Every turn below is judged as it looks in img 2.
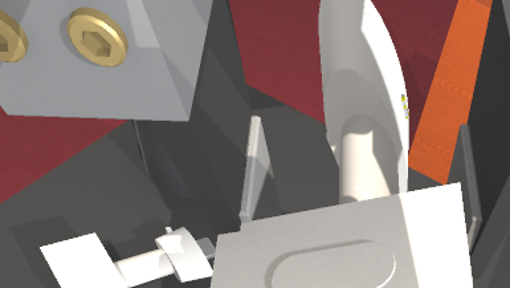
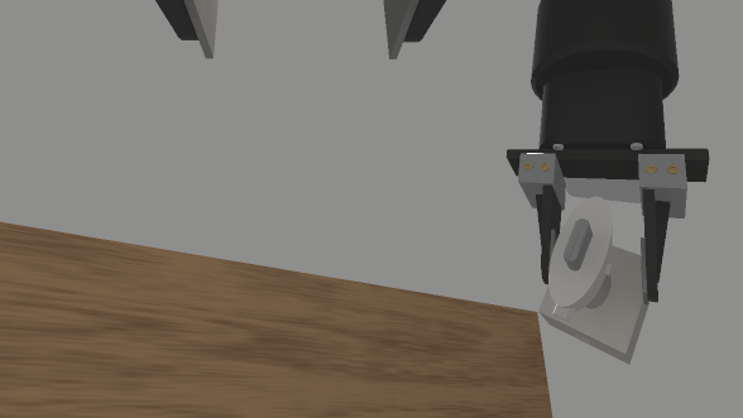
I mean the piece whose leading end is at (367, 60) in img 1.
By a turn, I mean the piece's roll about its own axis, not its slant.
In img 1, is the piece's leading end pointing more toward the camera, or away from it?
Away
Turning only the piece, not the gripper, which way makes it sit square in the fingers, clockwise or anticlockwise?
Anticlockwise
